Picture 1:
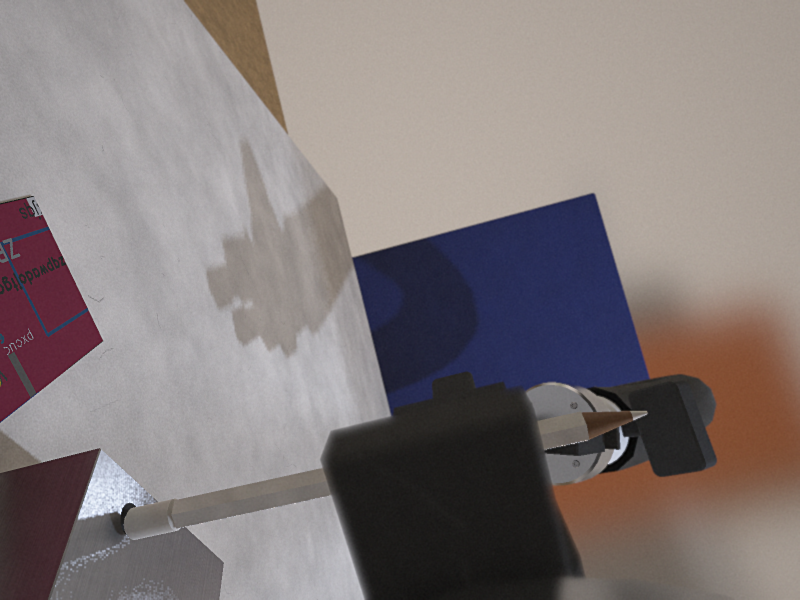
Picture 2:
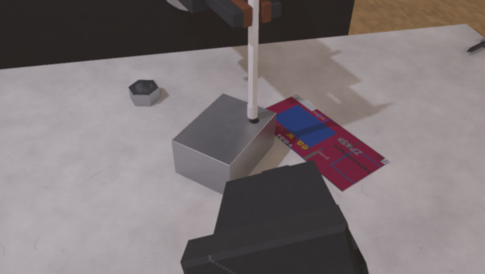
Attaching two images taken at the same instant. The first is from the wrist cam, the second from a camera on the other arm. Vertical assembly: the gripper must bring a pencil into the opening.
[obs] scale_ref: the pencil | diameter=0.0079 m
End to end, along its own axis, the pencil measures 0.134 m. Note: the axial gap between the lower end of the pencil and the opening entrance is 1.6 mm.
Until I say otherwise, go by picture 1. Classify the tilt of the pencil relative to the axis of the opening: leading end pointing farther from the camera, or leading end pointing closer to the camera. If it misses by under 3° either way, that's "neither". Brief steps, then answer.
If it were straight, the pencil would be seen about 57° from end-on
It's seen about 58° from end-on
Its back end leans 58 - 57 = 1° farther from the camera, so its leading end points closer to the camera
So: neither

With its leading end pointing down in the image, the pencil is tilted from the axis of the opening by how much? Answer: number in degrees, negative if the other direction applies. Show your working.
Leading end at [130, 524]
50 mm back along its center line: [315, 484]
If it were straight, that would be at [314, 480]
The difference has a component of 4.3 px down in the image
At about 4.1 px/mm, that's 4.3 / 4.1 = 1.0 mm
Its back end leans asin(1.0 / 50) = 1° that way, so its leading end points up in the image
So: -1

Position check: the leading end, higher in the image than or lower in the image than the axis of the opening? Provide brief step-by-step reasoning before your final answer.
Leading end at [130, 524], opening at [130, 519]
Gap along the axis ≈ 1.6 mm
Pushed straight in, it lands at [124, 525]
Its miss has a component of 5.1 px down in the image
Scale that way ≈ 3.99 px/mm
Offset = 5.1 / 3.99 = 1.3 mm
So: lower

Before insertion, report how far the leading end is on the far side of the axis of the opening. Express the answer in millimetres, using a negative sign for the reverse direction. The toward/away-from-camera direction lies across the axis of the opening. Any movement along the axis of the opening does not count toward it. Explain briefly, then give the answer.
Picture 1: leading end at [130, 524], opening at [130, 519]
Picture 2: leading end at [252, 116], opening at [254, 120]
Let g be the gap along the axis, d the offset away from picture 1's camera, and s the offset downward in picture 1
s ≈ 1.3 mm
In picture 1 it looks 0.0 mm out along the axis: 0.84 g + 0.54 d = 0.0
In picture 2 it looks 2.8 mm out along the axis: 0.78 g - 0.63 d - 0.06 s = 2.8
Solving: g = 1.6 mm, d = -2.5 mm
So: -2.5

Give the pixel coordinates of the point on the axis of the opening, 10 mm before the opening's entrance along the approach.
[165, 510]

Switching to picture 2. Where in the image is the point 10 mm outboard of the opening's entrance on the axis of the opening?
[254, 110]

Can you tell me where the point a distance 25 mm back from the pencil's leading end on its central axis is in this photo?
[252, 91]

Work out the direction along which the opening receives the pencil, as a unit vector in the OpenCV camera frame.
[-0.01, 0.75, 0.66]

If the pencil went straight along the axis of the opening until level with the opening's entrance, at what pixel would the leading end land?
[252, 118]
